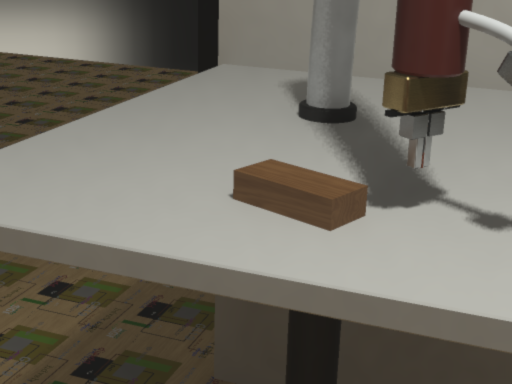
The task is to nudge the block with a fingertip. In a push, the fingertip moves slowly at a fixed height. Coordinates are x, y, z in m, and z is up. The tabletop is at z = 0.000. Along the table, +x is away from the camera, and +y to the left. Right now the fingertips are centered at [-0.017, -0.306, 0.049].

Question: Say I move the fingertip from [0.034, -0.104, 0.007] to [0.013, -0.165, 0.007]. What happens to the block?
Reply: It slides, and turns clockwise by about 15° (seen from above).
